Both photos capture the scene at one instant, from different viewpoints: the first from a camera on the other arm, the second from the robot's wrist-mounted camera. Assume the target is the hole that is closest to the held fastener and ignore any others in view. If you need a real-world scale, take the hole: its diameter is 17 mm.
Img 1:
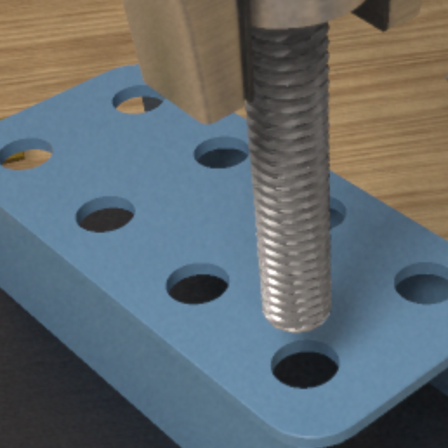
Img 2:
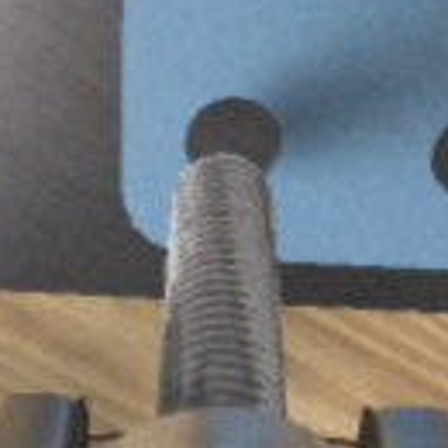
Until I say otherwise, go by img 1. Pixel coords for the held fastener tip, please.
(297, 310)
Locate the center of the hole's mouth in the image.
(305, 363)
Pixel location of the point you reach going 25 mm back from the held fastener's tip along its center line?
(292, 217)
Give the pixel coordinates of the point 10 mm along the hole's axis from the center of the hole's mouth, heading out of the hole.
(302, 332)
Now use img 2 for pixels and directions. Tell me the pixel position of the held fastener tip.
(222, 196)
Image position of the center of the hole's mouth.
(233, 143)
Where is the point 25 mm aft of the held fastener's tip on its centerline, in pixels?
(222, 281)
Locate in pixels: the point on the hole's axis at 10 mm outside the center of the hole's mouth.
(234, 168)
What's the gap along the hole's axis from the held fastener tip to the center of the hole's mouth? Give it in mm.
18.6 mm
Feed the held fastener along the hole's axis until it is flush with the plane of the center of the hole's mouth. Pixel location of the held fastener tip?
(222, 148)
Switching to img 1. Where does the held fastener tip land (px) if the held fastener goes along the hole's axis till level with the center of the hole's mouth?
(302, 369)
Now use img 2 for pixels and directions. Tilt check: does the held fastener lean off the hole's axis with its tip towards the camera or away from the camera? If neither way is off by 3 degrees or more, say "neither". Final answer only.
neither
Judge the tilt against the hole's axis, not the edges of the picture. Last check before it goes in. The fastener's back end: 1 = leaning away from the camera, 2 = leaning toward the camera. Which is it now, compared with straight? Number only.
1
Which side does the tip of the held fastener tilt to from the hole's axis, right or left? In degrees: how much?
0 degrees
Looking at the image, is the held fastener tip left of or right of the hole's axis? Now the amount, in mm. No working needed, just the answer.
1.9 mm left
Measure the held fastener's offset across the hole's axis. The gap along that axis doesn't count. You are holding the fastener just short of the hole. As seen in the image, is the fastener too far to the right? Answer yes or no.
No
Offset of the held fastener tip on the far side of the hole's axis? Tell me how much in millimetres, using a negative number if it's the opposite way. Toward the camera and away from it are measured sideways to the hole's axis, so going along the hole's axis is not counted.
0.8
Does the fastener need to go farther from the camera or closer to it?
Closer to the camera, by 0.8 mm.
